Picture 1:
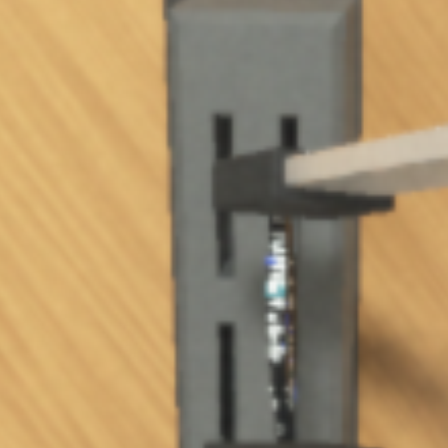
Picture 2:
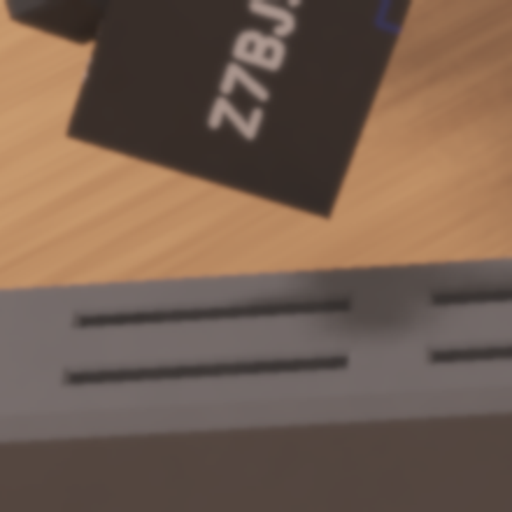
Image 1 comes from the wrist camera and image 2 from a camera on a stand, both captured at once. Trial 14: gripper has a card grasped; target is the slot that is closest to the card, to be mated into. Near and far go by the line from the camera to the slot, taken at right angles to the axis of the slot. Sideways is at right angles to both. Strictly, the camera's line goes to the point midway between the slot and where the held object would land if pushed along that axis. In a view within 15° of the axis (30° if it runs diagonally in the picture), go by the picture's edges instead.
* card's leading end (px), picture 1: (284,225)
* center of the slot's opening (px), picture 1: (289,201)
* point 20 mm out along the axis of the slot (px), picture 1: (270,238)
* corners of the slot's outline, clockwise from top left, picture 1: (280,117), (297,117), (297,281), (281,281)
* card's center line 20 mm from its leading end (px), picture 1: (282,324)
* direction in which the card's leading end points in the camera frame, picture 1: [-0.01, -0.70, 0.72]
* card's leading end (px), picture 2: (198,175)
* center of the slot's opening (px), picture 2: (213,310)
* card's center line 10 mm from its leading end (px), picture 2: (234,72)
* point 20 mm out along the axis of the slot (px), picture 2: (188,107)
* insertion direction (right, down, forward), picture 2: [0.09, 0.82, 0.57]
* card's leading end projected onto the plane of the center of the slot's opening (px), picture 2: (214,304)
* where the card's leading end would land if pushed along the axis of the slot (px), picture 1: (295,201)

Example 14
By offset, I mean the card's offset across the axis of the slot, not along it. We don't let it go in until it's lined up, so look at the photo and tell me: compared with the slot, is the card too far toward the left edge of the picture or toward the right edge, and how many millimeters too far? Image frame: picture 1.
Toward the right edge, 0.9 mm

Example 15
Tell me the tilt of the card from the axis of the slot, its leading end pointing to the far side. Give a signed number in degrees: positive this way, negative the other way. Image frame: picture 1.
-19.6

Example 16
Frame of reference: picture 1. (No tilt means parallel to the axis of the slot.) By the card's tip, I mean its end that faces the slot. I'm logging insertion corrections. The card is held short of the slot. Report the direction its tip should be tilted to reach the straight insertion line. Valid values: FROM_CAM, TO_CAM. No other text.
FROM_CAM
